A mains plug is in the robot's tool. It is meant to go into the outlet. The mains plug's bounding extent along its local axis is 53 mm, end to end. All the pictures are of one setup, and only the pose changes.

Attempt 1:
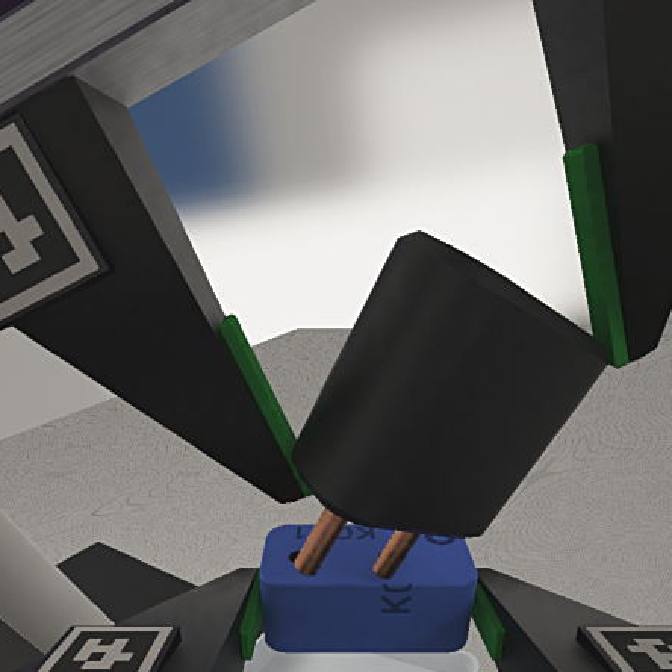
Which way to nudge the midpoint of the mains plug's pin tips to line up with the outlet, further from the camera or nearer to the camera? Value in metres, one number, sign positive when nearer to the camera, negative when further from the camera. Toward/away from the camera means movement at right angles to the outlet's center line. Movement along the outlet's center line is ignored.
-0.013

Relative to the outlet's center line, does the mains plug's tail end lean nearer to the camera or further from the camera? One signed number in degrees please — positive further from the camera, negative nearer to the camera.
+2

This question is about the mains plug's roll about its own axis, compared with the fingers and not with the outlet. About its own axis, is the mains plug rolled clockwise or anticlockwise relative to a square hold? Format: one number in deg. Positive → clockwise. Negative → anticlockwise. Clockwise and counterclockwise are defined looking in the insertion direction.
-28
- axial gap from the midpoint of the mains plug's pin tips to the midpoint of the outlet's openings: 0.005 m

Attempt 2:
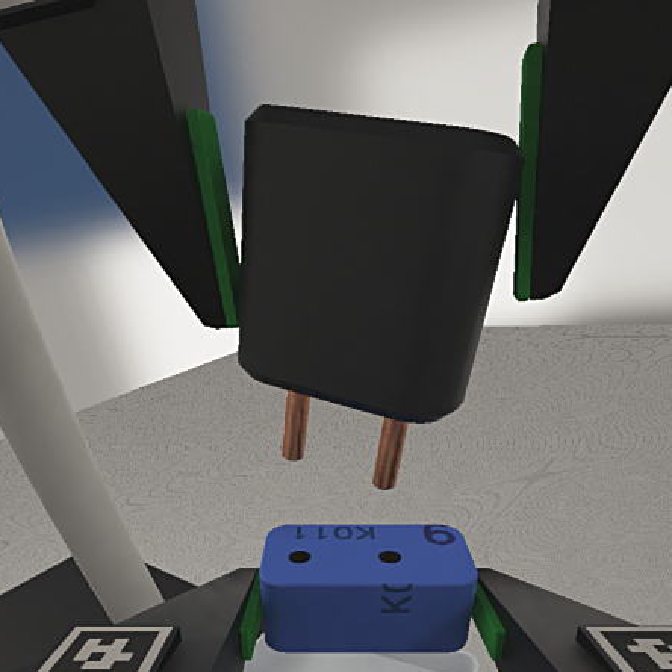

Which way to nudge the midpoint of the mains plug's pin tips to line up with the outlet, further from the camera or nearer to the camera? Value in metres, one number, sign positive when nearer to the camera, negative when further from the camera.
-0.001

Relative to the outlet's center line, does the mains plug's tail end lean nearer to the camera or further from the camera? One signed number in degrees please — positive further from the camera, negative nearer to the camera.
-2

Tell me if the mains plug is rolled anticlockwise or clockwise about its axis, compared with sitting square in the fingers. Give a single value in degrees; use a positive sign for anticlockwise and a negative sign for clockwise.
-13
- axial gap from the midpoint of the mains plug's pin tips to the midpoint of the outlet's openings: 0.020 m

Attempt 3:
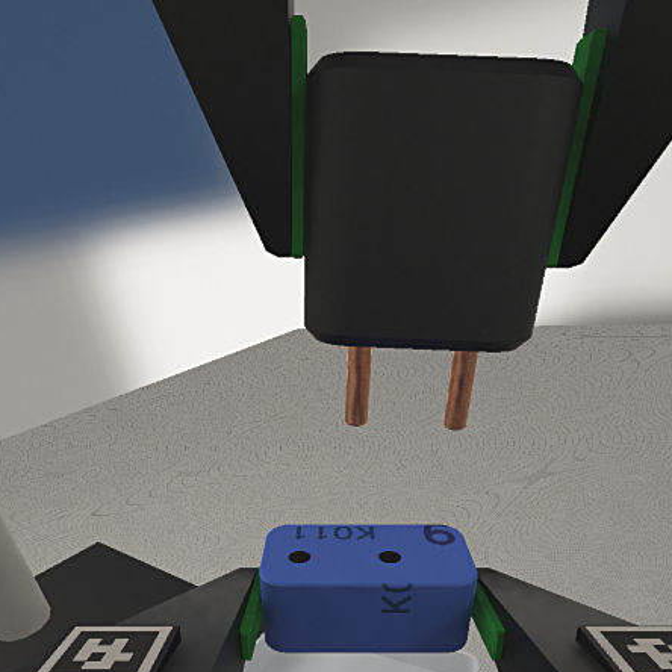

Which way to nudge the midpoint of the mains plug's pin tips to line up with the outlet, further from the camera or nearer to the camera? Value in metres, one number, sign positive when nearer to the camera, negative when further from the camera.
+0.006

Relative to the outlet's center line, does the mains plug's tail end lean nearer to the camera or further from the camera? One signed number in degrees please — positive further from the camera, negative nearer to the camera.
0

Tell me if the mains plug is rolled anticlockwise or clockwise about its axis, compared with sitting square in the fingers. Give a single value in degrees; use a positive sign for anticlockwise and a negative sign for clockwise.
-2
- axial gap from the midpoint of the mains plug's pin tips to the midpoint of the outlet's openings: 0.027 m

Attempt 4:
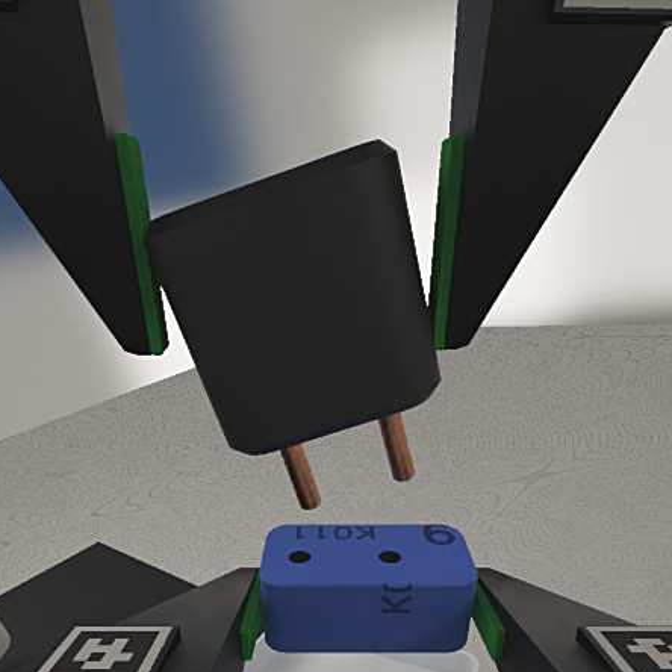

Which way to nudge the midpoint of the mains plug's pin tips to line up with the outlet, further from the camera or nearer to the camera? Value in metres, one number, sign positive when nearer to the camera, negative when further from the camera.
0.000

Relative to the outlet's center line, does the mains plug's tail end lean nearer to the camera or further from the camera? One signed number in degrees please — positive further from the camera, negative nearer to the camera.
-1

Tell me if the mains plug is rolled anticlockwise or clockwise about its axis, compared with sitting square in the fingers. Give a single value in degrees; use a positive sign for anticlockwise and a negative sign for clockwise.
0
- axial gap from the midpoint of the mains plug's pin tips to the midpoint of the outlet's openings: 0.015 m

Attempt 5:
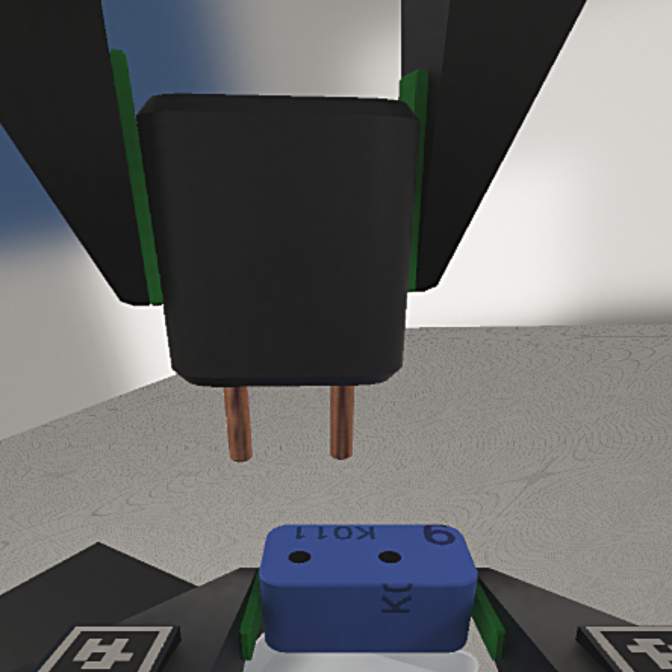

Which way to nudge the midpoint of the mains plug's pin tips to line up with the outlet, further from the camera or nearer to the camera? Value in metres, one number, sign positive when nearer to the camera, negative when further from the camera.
+0.001

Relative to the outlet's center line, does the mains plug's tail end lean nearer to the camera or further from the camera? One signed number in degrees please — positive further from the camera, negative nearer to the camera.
0

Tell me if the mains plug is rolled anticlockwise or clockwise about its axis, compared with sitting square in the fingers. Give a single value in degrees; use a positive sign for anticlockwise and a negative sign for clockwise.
-14
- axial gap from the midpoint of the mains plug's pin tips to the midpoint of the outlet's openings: 0.022 m

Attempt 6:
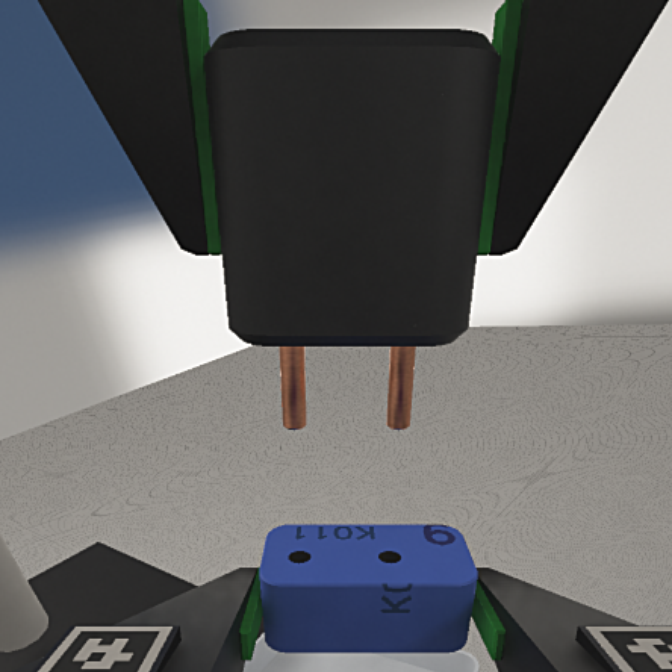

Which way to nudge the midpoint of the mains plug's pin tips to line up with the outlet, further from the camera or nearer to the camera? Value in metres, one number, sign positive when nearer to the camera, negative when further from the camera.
0.000

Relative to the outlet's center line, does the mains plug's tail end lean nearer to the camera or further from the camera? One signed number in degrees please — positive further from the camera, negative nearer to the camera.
0

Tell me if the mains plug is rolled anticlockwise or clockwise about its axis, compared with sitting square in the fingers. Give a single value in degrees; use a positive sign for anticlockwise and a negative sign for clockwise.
0
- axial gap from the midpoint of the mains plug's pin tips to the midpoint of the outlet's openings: 0.028 m

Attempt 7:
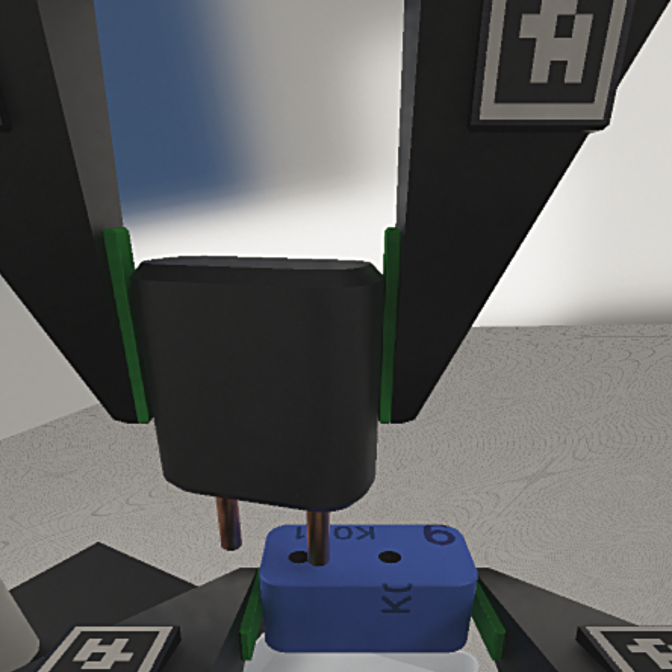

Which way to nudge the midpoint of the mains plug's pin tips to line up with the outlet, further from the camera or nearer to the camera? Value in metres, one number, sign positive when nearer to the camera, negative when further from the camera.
-0.002

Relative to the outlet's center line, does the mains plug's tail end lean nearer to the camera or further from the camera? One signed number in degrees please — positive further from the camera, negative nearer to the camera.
0

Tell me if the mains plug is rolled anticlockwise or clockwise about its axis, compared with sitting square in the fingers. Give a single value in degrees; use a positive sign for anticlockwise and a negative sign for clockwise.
-18
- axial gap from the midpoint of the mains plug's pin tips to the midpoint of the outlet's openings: 0.003 m

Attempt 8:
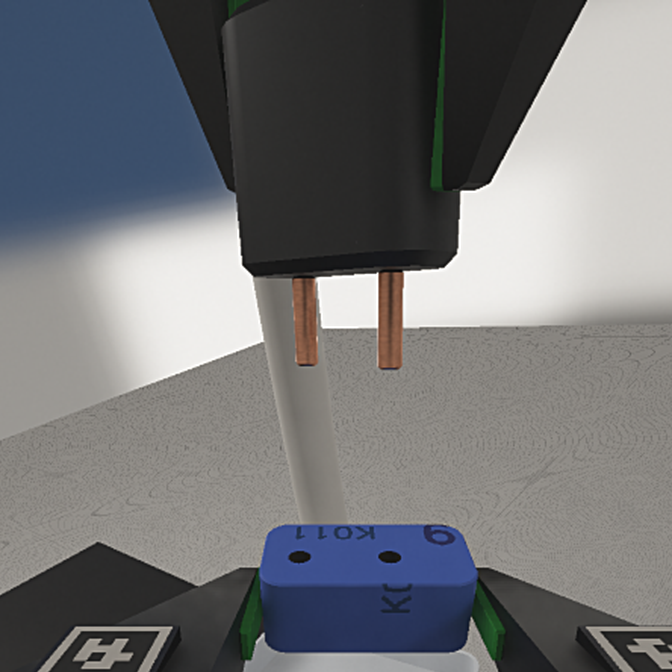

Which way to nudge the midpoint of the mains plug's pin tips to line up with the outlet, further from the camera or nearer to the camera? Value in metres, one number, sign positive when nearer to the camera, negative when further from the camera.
+0.008

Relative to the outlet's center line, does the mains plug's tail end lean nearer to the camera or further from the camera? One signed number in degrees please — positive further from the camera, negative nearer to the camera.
+8

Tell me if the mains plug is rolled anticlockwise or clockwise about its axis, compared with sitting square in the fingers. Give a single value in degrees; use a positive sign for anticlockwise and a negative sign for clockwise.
+7
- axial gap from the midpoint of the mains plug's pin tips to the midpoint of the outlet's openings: 0.037 m
